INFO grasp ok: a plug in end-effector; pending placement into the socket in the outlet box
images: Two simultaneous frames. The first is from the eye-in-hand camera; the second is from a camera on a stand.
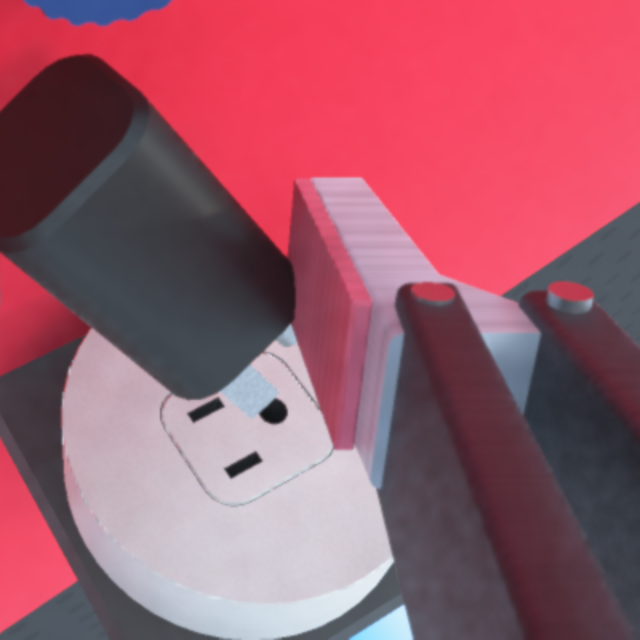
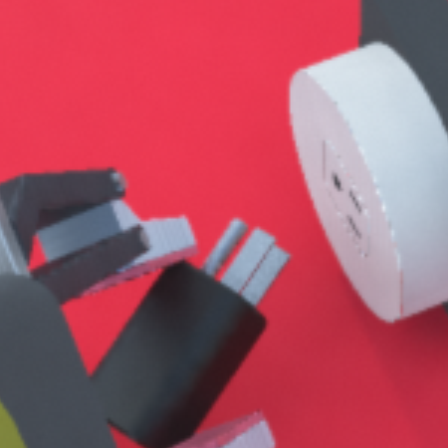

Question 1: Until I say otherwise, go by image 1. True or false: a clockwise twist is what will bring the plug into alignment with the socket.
True
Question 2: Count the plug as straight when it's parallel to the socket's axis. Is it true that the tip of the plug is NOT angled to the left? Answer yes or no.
yes
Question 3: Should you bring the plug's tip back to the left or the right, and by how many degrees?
The left, 33.4°
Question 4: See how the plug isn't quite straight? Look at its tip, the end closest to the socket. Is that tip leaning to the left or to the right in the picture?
Right
